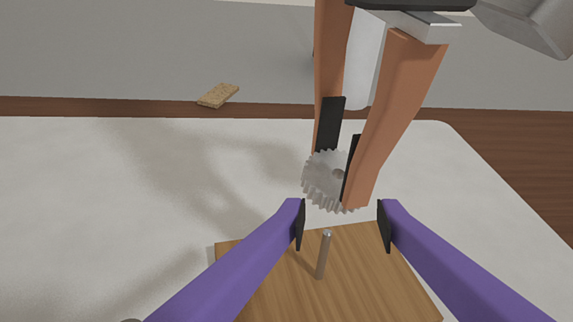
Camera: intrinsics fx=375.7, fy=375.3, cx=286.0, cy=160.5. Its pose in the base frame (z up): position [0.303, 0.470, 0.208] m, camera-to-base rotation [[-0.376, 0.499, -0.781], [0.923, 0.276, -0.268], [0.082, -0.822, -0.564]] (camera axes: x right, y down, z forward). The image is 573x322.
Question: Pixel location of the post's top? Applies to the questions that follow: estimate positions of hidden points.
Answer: (327, 231)

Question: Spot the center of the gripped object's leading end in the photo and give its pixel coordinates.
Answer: (334, 186)

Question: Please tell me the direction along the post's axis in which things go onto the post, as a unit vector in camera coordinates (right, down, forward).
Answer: [-0.08, 0.82, 0.56]

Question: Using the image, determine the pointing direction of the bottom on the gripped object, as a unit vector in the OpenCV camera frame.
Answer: [-0.14, 0.68, 0.72]

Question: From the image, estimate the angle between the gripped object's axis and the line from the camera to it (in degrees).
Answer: 41.9 degrees

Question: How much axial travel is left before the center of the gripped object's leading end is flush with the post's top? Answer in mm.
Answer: 32.5 mm

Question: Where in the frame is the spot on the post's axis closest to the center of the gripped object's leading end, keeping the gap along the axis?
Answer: (336, 186)

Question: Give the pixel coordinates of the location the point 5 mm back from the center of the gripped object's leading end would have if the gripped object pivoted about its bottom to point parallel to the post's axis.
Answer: (335, 178)

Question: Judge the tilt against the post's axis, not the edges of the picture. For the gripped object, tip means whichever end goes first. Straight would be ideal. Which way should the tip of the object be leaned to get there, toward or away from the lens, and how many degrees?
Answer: Toward the lens, 11.3°

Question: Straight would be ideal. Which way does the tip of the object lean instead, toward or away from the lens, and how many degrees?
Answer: Away from the lens, 11.3°

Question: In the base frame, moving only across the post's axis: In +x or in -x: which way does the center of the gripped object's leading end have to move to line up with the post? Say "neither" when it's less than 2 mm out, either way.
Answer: neither

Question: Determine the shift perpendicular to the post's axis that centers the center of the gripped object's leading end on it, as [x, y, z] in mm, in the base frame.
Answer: [0.0, 1.4, 0.0]

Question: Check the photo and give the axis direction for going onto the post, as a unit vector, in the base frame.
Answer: [0.00, 0.00, -1.00]

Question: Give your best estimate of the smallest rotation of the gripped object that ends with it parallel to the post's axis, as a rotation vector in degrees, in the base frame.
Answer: [8, -10, 0]

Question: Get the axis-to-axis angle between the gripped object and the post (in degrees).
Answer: 12.8 degrees
